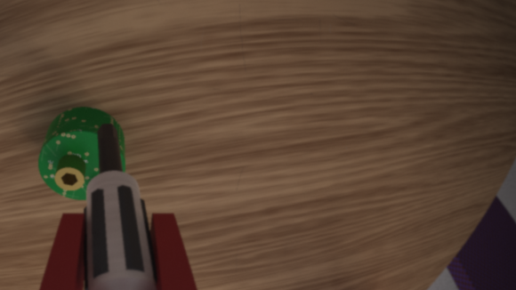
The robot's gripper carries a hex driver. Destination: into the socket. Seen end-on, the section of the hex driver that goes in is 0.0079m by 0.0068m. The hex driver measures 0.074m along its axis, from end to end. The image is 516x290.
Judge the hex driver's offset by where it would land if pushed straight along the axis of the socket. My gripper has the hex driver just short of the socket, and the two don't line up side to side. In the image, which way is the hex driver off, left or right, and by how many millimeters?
Right, 13.2 mm
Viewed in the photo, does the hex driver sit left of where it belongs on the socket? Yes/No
No
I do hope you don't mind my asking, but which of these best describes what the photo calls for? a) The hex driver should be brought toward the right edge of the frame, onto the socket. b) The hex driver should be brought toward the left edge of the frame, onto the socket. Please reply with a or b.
b
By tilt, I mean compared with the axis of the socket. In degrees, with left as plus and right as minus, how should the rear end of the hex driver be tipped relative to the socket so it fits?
+5°
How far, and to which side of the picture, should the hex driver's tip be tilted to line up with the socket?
5° to the right
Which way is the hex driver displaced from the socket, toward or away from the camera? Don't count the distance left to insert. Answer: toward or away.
toward
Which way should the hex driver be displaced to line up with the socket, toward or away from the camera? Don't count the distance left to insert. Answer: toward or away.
away
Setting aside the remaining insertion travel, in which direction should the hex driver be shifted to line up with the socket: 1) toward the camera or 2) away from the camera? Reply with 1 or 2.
2
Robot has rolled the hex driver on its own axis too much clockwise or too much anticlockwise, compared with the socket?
anticlockwise
